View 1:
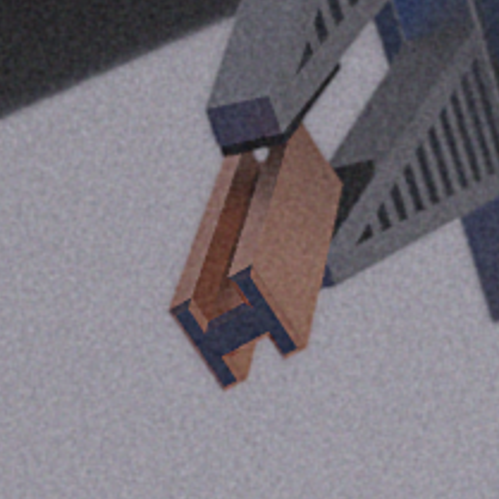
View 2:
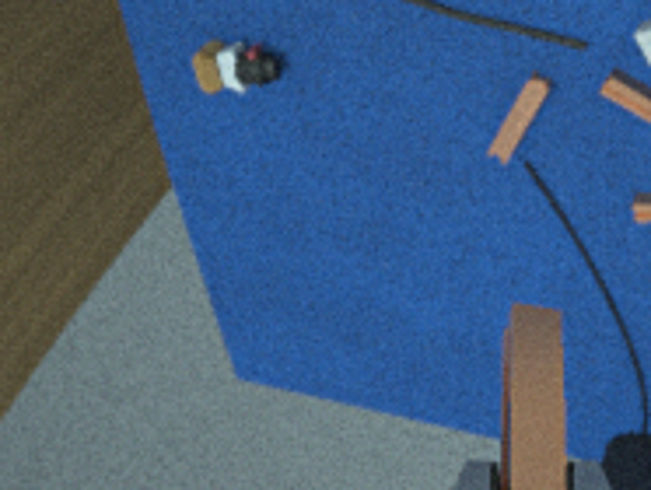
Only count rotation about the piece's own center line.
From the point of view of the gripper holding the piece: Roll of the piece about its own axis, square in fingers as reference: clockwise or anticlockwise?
Clockwise
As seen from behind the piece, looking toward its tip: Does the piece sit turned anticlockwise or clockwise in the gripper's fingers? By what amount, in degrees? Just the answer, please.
13 degrees clockwise
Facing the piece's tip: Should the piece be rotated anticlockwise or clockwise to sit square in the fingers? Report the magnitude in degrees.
13 degrees clockwise
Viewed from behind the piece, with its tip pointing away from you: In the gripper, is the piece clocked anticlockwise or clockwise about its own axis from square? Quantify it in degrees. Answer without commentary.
13 degrees clockwise
